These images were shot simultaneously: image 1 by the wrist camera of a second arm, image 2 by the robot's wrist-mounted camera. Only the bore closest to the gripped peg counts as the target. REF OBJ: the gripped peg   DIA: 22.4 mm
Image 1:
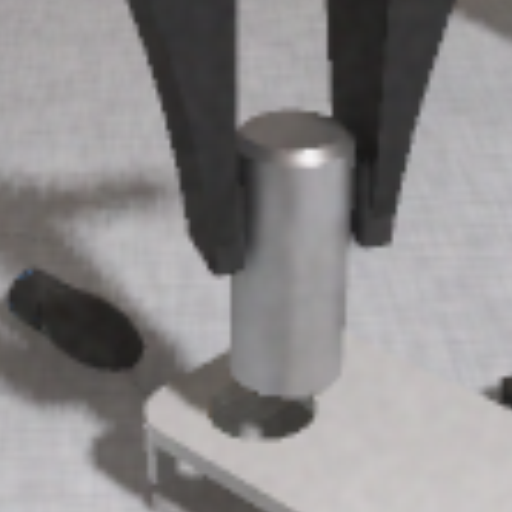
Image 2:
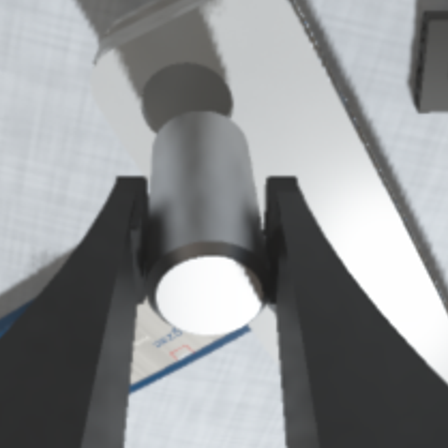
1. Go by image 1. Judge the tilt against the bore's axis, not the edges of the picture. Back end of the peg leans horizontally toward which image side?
Right
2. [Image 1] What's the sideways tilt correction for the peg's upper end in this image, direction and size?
Left, 3°
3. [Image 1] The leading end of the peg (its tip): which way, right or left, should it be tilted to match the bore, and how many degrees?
Right, 3°
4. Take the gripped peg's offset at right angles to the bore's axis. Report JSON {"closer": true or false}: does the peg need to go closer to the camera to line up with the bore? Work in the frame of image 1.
{"closer": false}
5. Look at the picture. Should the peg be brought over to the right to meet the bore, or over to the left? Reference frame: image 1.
left
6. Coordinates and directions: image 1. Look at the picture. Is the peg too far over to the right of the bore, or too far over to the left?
right
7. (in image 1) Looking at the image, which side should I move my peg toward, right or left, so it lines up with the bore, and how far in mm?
Left, 5.0 mm
